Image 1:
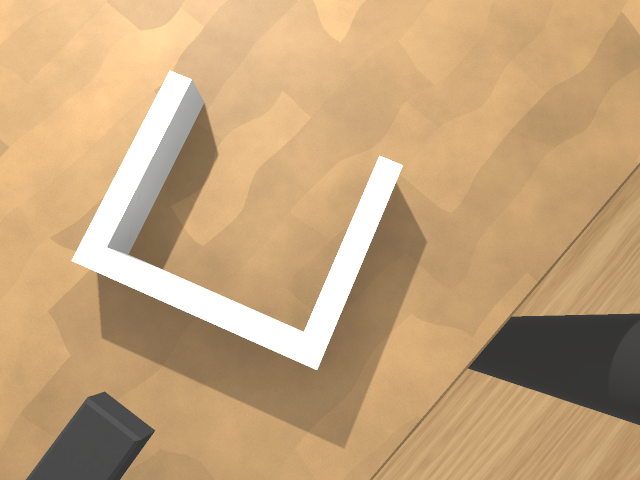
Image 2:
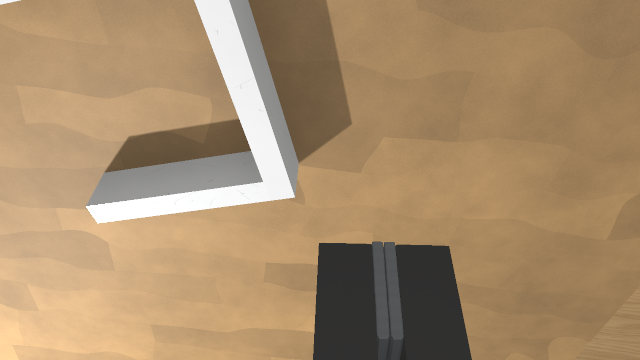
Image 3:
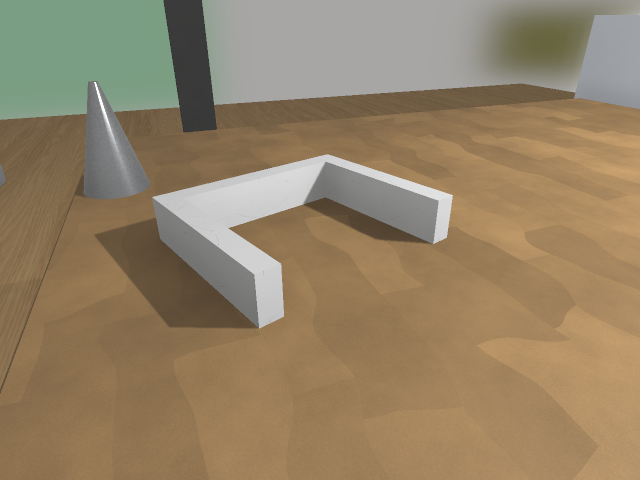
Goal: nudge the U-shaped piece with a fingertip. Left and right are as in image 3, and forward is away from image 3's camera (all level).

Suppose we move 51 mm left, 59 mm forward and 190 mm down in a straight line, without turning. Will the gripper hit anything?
Yes.
